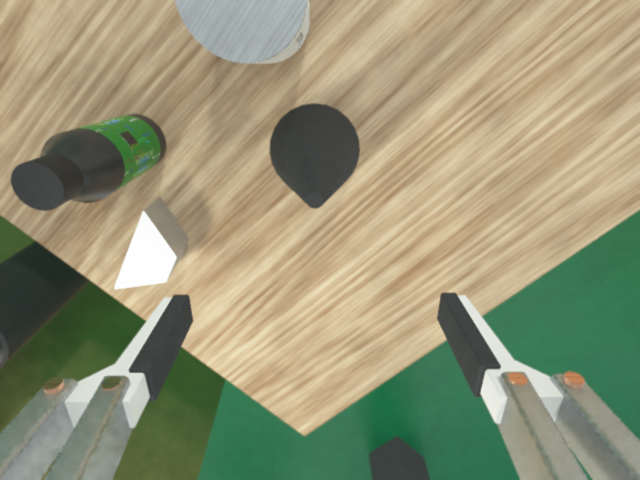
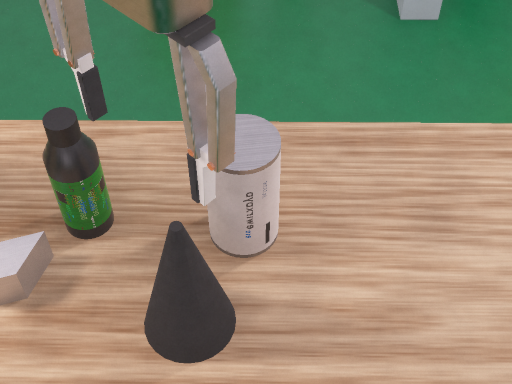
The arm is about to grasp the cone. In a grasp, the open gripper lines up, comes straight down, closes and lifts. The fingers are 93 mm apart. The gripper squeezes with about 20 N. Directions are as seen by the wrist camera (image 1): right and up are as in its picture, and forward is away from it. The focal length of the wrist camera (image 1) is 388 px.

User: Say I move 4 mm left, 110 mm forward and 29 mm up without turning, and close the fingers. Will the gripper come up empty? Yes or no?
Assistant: Yes

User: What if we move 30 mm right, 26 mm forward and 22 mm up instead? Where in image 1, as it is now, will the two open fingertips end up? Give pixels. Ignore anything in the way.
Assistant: (278, 249) and (487, 247)

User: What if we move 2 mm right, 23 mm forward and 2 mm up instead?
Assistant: (213, 294) and (427, 292)

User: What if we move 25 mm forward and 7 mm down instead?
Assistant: (210, 313) and (421, 312)

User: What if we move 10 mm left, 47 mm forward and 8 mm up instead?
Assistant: (202, 275) and (389, 273)

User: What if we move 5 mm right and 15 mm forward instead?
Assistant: (215, 301) and (439, 300)

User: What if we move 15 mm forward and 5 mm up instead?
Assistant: (203, 288) and (427, 286)

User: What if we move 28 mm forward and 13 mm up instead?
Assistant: (212, 267) and (419, 266)

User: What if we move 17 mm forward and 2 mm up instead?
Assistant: (205, 296) and (425, 295)
